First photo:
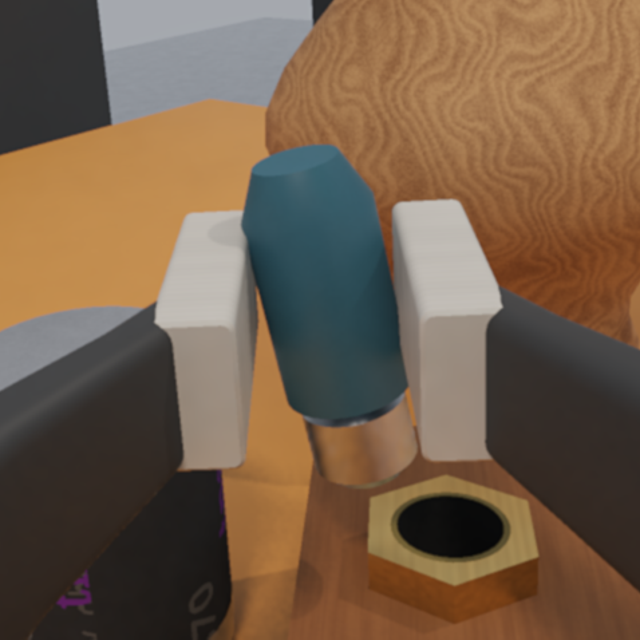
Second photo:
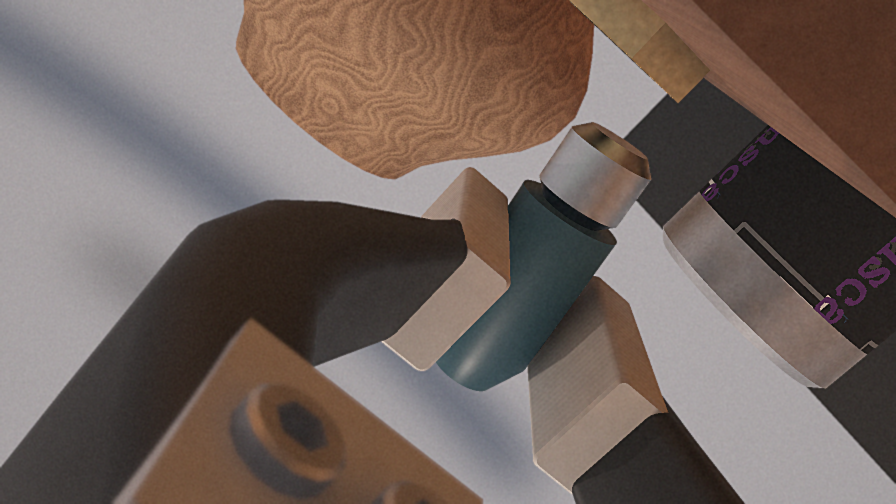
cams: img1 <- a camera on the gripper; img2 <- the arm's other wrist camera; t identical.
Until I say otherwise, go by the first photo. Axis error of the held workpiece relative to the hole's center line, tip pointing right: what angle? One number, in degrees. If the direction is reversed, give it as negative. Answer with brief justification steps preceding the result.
Tip at (368, 467)
30 mm back along its center line: (324, 284)
If it were straight, that would be at (361, 278)
The difference has a component of 37.0 px left
At about 7.27 px/mm, that's 37.0 / 7.27 = 5.1 mm
Its rear end leans asin(5.1 / 30) = 10° that way, so its tip points right
Answer: +10

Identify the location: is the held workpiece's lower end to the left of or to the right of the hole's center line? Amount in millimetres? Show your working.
Tip at (368, 467), hole at (450, 525)
Gap along the axis ≈ 10.2 mm
Pushed straight in, it lands at (370, 526)
Its miss has a component of 79.3 px left
Scale that way ≈ 6.75 px/mm
Offset = 79.3 / 6.75 = 11.7 mm
Answer: Left, 11.7 mm
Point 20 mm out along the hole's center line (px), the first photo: (449, 407)
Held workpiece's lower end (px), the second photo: (619, 140)
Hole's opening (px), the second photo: (613, 42)
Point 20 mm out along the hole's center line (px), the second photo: (524, 137)
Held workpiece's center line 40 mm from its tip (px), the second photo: (486, 332)
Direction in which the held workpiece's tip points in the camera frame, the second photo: [0.52, -0.80, -0.31]
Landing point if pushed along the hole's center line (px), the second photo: (666, 92)
